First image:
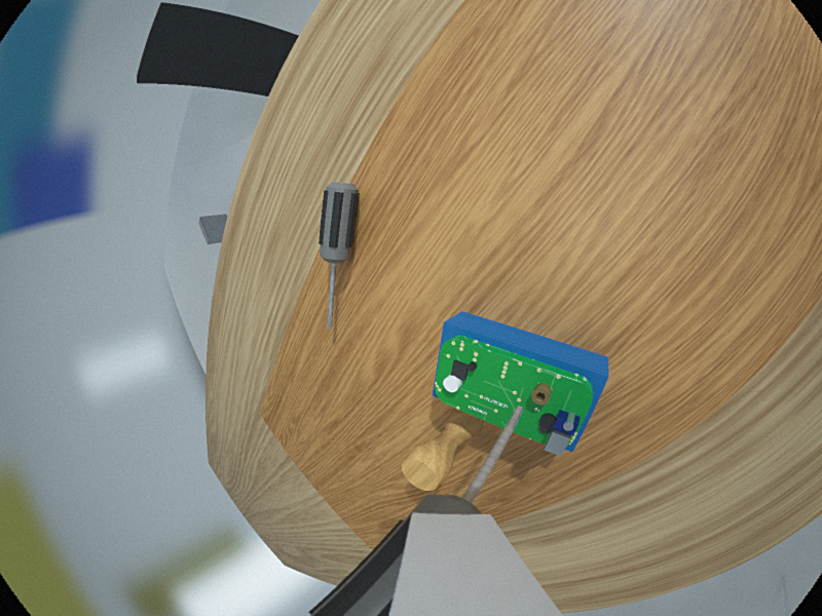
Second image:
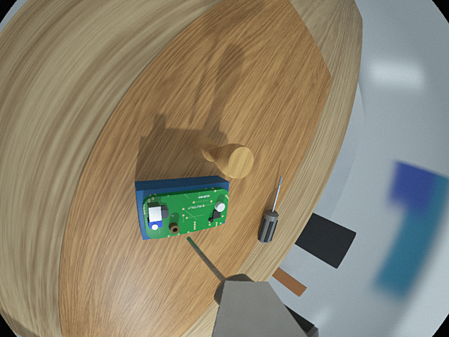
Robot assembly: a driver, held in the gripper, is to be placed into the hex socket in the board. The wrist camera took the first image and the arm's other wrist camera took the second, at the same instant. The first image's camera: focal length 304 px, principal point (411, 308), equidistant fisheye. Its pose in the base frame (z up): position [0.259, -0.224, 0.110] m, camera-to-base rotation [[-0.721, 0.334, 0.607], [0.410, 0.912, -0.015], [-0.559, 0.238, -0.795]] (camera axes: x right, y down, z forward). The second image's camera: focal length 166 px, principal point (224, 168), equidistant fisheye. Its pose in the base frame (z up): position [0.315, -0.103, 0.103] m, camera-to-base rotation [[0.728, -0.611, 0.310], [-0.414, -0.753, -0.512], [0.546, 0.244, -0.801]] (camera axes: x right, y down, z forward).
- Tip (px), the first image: (519, 408)
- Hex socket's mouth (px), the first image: (540, 396)
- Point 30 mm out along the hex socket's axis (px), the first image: (518, 445)
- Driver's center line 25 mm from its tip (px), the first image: (492, 457)
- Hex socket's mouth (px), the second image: (175, 229)
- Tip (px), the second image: (188, 238)
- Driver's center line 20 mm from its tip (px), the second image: (202, 255)
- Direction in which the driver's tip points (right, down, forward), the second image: [-0.55, -0.17, 0.82]
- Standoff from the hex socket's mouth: 11.9 mm
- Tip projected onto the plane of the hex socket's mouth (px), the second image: (181, 228)
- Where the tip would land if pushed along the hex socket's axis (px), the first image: (528, 392)
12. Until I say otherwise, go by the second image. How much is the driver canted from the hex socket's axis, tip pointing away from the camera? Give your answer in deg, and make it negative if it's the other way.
+4
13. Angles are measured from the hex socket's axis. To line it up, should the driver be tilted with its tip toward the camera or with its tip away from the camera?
Tilt it 4° with its tip toward the camera.
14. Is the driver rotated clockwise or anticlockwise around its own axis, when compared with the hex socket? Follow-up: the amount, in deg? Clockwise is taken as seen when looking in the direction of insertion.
Unclear from this view: probably between 19 deg clockwise and 15 deg anticlockwise. I'd look again from closer, or from another side.
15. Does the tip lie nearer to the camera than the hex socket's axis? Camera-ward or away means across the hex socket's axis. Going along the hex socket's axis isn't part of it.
No
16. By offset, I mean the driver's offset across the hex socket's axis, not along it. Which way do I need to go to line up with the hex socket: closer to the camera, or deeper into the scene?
Closer to the camera.
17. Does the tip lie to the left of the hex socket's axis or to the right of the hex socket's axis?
Right
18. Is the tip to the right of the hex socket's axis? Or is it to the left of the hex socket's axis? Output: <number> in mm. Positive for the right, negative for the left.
+4.7
